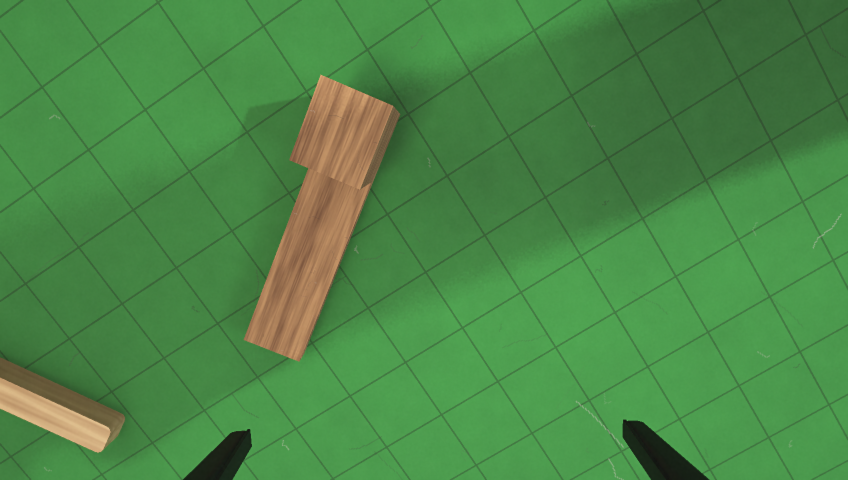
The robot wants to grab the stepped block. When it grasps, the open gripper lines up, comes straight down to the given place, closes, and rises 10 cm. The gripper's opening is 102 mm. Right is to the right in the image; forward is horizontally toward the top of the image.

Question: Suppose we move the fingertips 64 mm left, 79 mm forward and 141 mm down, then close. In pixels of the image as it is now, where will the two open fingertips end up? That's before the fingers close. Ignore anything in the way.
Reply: (208, 146) and (406, 140)

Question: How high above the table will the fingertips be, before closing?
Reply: 27 mm

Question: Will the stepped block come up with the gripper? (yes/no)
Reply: yes
